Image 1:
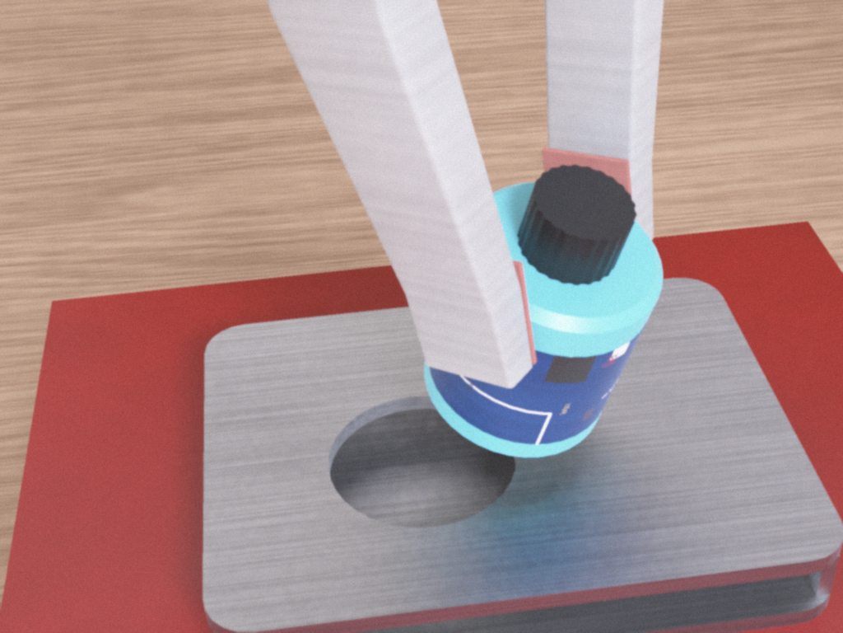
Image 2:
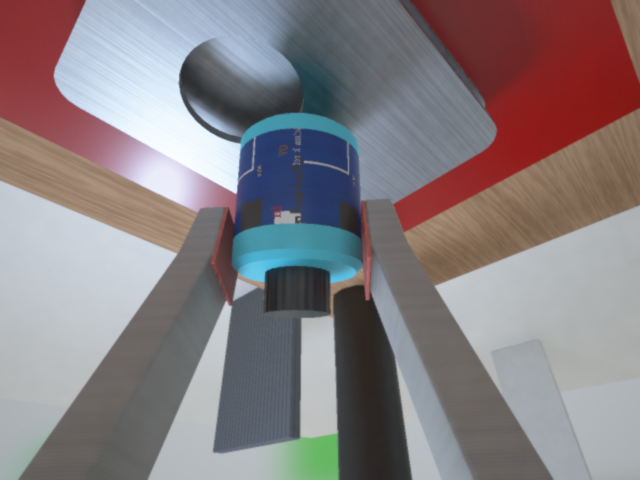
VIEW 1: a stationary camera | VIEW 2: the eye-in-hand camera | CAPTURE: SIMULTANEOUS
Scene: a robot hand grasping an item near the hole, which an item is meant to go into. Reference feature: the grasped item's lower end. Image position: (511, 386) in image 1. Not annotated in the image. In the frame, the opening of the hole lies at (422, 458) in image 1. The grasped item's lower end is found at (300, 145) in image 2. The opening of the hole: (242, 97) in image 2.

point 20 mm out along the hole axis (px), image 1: (418, 387)
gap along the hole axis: 12.2 mm
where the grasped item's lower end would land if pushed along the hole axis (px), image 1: (511, 428)
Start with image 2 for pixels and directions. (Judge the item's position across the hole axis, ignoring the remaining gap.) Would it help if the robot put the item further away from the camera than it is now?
No
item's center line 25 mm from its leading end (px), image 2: (298, 214)
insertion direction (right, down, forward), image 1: [0.04, 0.79, 0.61]
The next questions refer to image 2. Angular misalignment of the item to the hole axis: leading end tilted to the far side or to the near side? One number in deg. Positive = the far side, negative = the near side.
-17
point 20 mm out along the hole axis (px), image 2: (236, 137)
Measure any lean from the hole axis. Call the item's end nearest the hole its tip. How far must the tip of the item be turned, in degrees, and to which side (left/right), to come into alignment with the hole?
2 degrees, right
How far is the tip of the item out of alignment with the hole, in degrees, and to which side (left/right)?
2 degrees, left
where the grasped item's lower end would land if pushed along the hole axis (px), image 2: (300, 122)
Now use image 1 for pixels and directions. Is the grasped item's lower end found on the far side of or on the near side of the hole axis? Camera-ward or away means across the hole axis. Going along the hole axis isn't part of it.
far side
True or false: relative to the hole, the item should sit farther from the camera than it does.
False
